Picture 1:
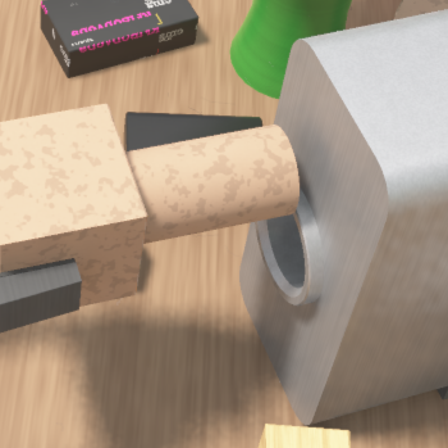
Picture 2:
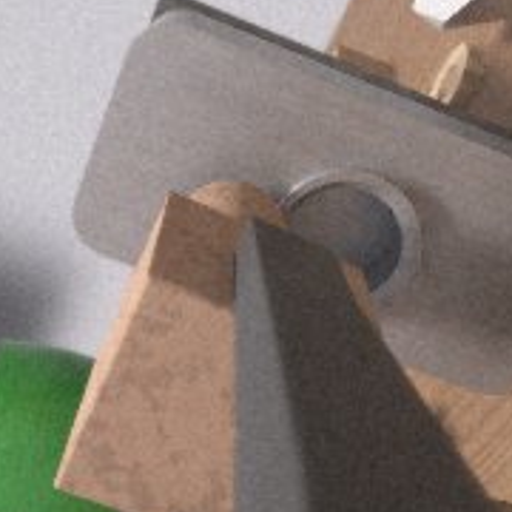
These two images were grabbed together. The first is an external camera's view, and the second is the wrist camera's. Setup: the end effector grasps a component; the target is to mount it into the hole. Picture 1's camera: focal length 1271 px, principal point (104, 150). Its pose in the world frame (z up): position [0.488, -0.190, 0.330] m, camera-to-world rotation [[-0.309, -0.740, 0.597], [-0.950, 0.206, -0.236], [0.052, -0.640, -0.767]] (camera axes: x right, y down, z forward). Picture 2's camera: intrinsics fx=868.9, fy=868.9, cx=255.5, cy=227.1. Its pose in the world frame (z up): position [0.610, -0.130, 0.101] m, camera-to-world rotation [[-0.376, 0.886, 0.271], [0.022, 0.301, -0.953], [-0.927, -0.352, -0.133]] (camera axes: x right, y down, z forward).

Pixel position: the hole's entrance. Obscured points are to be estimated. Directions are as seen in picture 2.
(344, 248)
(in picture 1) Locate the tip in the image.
(281, 169)
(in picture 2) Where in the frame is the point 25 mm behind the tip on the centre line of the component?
(227, 277)
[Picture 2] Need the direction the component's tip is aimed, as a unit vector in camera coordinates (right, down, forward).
[-0.01, -0.34, 0.94]
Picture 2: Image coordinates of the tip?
(230, 231)
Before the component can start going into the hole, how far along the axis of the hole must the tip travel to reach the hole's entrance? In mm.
1.7 mm
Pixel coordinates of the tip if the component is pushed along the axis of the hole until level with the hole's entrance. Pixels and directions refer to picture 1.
(287, 168)
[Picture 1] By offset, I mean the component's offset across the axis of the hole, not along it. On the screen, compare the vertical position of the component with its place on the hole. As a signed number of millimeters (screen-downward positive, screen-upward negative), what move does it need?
+18.1 mm
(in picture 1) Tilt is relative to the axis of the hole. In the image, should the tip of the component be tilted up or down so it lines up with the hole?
up
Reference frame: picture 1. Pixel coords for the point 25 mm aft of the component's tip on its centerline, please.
(188, 187)
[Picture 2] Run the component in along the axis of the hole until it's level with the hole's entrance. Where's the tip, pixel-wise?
(230, 229)
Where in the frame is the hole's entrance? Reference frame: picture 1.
(280, 241)
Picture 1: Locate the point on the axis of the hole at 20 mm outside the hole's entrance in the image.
(210, 258)
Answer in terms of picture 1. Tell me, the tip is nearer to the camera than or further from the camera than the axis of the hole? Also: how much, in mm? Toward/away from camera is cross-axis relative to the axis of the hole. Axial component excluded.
17.9 mm nearer
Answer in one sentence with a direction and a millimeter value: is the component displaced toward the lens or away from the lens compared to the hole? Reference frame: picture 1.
It is displaced 17.9 mm toward the lens.
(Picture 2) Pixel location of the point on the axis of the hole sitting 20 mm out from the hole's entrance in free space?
(356, 280)
